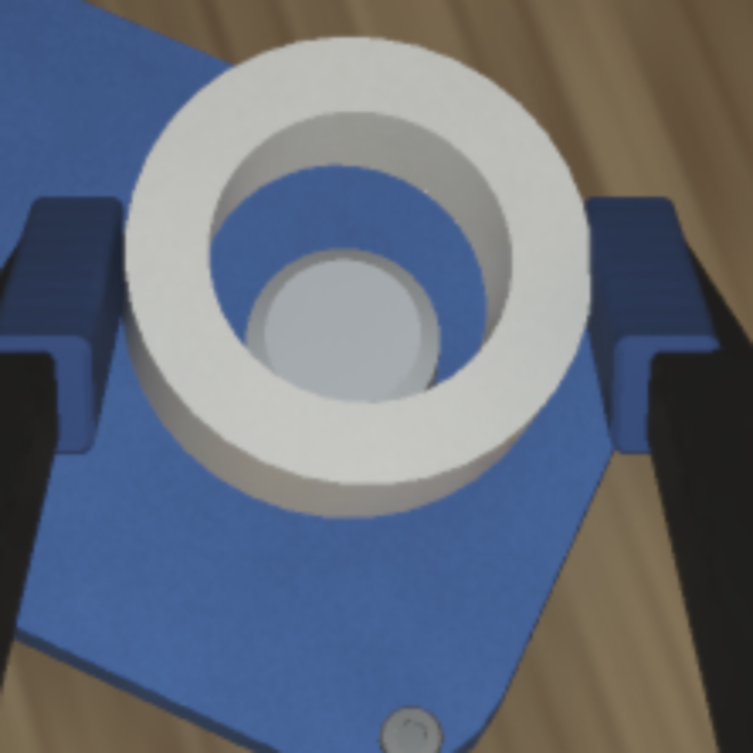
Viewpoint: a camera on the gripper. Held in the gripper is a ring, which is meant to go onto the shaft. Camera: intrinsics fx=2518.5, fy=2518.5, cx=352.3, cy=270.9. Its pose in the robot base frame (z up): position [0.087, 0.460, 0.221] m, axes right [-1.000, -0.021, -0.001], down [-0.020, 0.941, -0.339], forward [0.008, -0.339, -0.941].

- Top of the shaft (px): [342, 333]
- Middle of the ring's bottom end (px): [343, 301]
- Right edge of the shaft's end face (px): [420, 332]
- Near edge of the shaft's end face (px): [343, 408]
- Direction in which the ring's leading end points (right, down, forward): [-0.12, 0.30, 0.95]
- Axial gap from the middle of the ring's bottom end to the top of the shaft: 19.0 mm
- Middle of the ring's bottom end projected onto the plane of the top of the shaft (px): [344, 380]

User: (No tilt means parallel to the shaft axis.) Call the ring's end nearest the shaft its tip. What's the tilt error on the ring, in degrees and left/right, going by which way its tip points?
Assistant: 7° left

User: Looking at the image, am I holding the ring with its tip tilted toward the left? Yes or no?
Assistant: Yes

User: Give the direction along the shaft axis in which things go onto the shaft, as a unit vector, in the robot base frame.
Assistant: [0.00, 0.00, -1.00]

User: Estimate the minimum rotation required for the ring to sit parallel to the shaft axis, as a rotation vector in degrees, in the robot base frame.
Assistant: [2, 7, 0]

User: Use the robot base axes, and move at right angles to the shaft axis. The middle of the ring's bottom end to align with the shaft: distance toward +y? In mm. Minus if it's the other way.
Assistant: -3.9

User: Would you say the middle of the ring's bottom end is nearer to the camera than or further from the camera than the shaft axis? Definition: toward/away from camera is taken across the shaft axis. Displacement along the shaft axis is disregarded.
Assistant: Nearer

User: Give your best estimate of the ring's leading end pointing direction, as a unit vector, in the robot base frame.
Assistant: [0.12, -0.03, -0.99]
